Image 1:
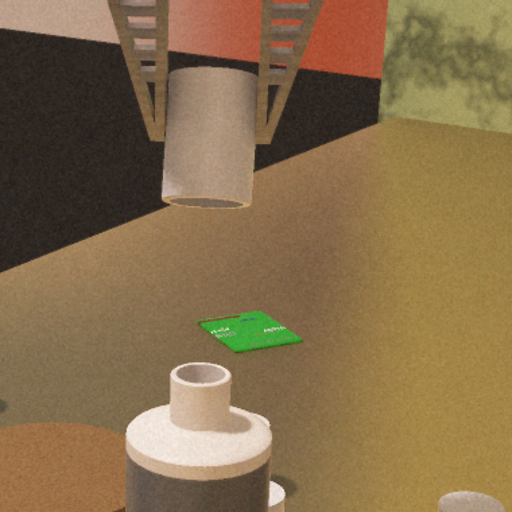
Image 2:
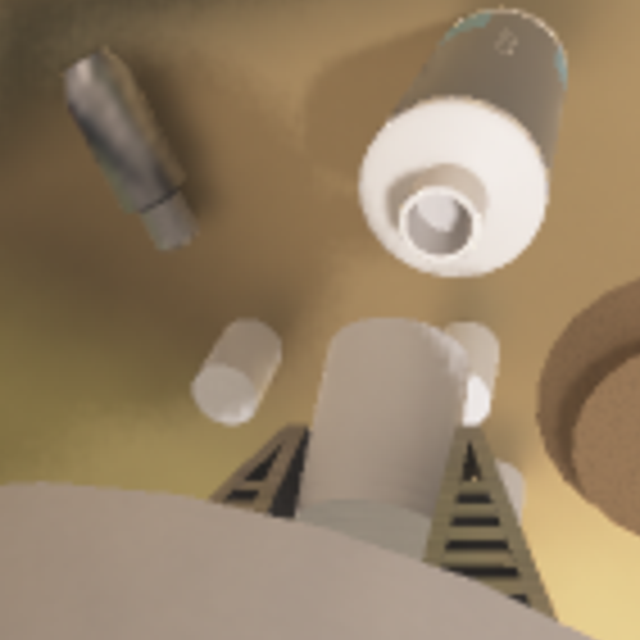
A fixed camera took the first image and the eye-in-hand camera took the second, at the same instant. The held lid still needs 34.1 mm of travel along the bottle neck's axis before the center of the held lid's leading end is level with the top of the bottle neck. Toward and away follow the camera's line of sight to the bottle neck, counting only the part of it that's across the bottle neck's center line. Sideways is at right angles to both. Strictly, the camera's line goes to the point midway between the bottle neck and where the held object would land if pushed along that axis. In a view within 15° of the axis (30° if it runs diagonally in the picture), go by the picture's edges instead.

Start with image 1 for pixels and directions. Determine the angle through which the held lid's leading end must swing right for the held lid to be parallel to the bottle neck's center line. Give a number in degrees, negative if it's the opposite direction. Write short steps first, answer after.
Leading end at (206, 202)
20 mm back along its center line: (213, 95)
If it were straight, that would be at (209, 95)
The difference has a component of 3.7 px right
At about 5.37 px/mm, that's 3.7 / 5.37 = 0.7 mm
Its tail end leans asin(0.7 / 20) = 2° that way, so its leading end points left
Final answer: +2

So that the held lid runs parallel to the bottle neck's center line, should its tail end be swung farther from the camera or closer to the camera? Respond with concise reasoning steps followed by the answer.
If it were straight, the held lid would be seen about 74° from end-on
It's seen about 97° from end-on
Its tail end leans 97 - 74 = 23° farther from the camera, so its leading end points closer to the camera
Final answer: Closer

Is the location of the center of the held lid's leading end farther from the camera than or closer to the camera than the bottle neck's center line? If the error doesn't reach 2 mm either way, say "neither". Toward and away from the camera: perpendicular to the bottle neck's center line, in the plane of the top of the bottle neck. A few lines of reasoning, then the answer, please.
Image 1: leading end at (206, 202), bottle neck at (200, 373)
Image 2: leading end at (399, 360), bottle neck at (439, 225)
Let g be the gap along the axis, d the offset away from image 1's camera, and s the offset to the right in image 1
s ≈ 0.0 mm
In image 1 it looks 32.4 mm out along the axis: 0.92 g + 0.39 d = 32.4
In image 2 it looks 16.6 mm out along the axis: 0.42 g + 0.81 d + 0.4 s = 16.6
Solving: g = 34.0 mm, d = 2.9 mm
Final answer: Farther
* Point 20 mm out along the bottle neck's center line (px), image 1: (203, 278)
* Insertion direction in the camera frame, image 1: [-0.01, 0.88, 0.47]
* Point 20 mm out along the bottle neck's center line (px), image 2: (415, 286)
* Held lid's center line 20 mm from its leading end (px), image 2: (375, 509)
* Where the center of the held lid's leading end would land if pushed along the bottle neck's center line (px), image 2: (441, 242)
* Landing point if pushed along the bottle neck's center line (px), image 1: (201, 368)
